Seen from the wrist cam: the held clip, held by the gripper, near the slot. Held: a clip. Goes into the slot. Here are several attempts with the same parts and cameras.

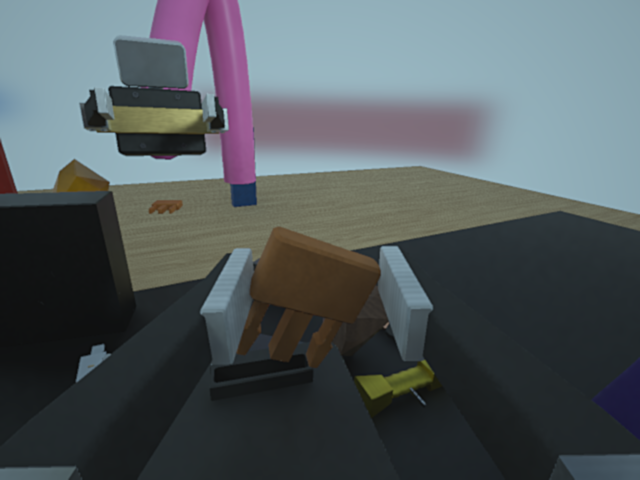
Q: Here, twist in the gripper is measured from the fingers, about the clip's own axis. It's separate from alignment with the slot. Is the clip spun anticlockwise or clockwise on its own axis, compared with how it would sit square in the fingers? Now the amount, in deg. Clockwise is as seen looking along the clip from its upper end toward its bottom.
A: 14° anticlockwise
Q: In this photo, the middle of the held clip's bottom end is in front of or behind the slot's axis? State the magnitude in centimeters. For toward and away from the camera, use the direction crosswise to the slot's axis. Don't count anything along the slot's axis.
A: 0.5 cm in front
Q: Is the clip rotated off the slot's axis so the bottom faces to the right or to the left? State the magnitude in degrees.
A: 23° left
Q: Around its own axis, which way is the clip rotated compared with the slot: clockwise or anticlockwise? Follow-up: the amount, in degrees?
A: 1° clockwise
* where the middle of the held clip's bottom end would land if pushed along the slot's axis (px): (278, 375)

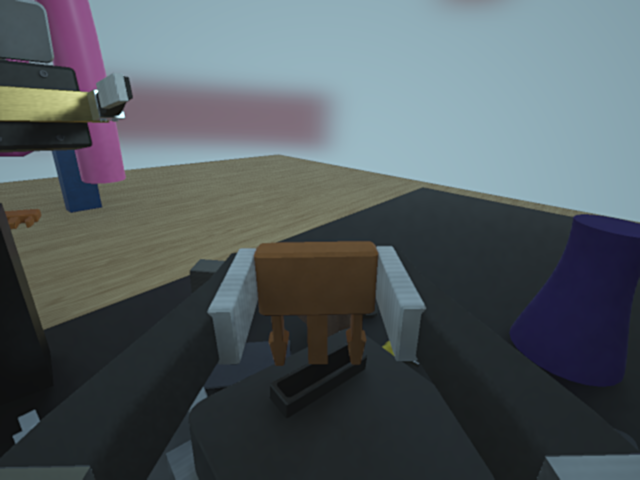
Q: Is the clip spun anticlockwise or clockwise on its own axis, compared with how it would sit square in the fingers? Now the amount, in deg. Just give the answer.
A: 0°
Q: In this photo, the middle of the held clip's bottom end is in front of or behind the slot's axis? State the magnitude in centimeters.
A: 0.2 cm behind
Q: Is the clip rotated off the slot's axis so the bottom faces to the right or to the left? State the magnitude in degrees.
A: 4° right
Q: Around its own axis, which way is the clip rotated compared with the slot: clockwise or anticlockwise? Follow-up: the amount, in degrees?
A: 38° clockwise
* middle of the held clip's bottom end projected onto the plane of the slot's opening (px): (317, 364)

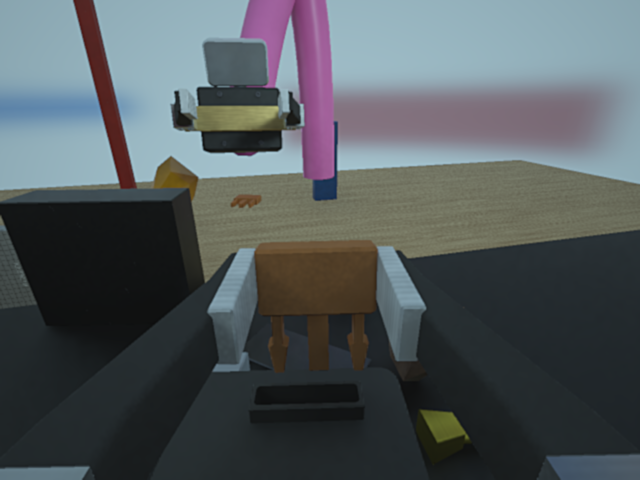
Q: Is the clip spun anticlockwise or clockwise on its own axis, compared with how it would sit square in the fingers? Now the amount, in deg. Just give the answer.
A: 0°
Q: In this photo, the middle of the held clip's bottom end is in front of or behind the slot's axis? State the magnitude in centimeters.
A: 0.7 cm behind
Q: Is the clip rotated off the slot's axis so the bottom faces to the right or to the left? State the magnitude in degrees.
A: 0°
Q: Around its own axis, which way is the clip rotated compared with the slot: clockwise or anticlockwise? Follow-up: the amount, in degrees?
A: 1° clockwise
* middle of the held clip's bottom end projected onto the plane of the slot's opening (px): (319, 376)

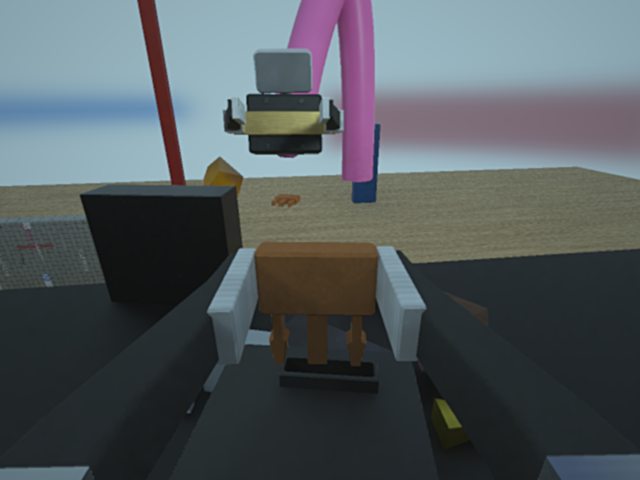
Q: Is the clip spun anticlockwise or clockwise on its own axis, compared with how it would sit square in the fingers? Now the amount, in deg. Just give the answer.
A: 3° clockwise
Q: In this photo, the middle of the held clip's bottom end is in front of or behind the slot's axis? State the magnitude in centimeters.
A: 0.4 cm in front
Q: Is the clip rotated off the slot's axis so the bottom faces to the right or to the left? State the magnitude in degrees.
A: 0°
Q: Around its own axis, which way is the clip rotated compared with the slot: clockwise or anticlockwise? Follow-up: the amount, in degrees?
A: 3° anticlockwise
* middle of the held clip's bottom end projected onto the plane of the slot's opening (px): (318, 376)

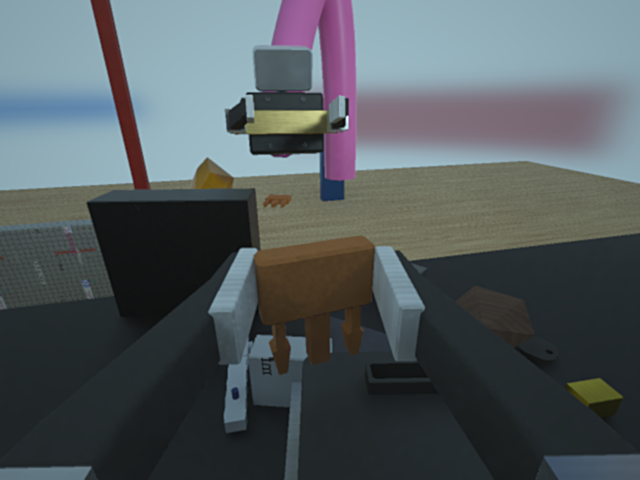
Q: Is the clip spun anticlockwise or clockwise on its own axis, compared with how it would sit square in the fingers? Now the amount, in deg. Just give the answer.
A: 19° anticlockwise
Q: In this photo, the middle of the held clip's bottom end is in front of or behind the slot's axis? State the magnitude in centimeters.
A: 0.8 cm in front
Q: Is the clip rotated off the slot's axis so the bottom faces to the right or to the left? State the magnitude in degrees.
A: 0°
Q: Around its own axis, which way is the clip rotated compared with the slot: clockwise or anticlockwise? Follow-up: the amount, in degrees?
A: 19° anticlockwise
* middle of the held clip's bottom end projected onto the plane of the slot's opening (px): (317, 375)
